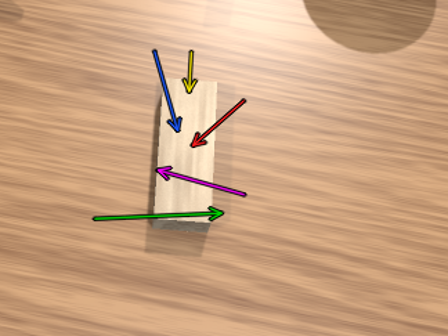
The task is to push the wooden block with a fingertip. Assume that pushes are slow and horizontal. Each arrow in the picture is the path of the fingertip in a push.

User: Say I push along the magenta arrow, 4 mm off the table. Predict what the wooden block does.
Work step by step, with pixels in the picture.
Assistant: The push goes from [244, 194] to [158, 170].
In the picture, it goes mostly left.
The center of mass is at [185, 154].
The push's line passes below the center of mass.
Pushing left, below the center of mass, turns it clockwise.
Answer: It slides, and turns clockwise by about 55° (seen from above).
